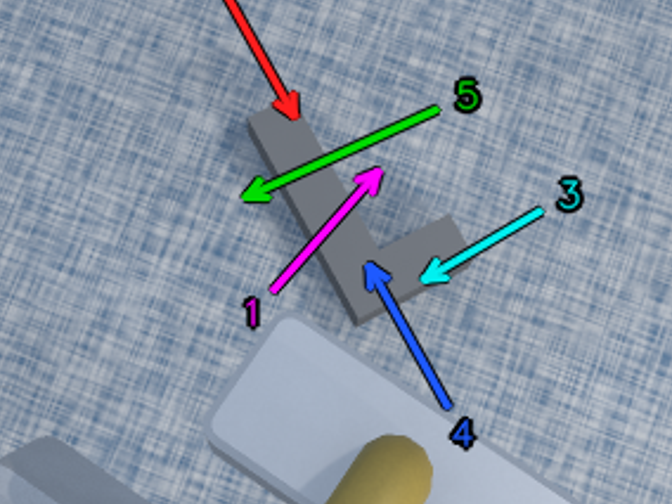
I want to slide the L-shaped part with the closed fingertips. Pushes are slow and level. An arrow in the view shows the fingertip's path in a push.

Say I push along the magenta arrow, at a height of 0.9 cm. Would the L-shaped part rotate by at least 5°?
Yes.
